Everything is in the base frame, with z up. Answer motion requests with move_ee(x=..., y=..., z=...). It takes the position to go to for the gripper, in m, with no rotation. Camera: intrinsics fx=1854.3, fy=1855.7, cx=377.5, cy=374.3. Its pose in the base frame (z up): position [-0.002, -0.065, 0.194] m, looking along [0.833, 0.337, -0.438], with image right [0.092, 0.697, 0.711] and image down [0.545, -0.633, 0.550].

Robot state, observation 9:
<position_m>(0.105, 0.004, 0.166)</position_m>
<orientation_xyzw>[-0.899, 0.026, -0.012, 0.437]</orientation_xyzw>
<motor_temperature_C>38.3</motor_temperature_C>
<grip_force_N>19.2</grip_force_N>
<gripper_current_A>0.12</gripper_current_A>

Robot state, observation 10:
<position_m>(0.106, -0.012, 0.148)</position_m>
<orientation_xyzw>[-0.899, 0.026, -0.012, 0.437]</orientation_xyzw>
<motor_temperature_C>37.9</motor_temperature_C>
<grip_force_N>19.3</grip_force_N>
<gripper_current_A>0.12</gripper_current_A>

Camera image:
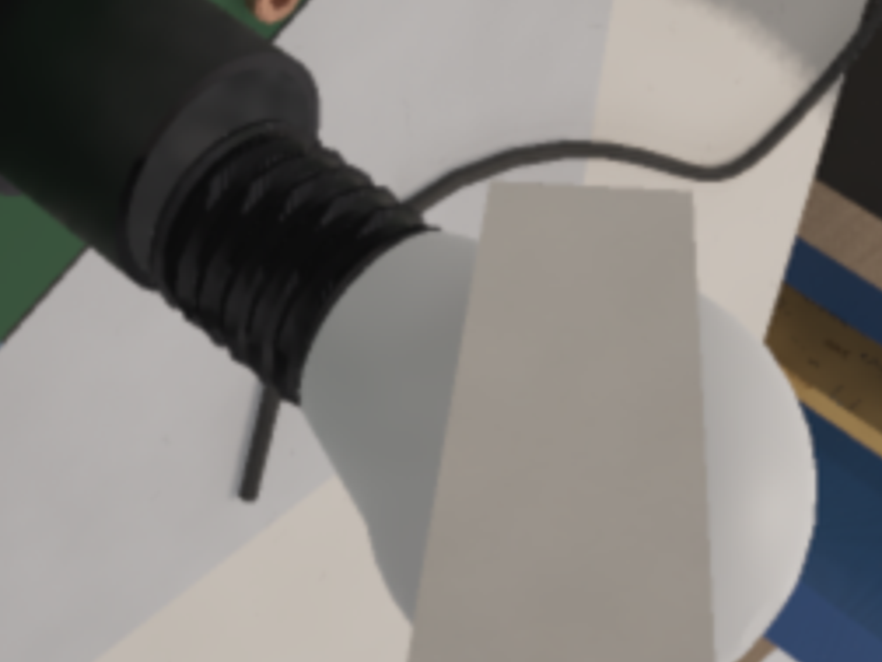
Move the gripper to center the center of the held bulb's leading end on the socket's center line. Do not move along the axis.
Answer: move_ee(x=0.102, y=-0.012, z=0.148)

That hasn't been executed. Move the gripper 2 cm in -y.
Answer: move_ee(x=0.106, y=-0.032, z=0.148)
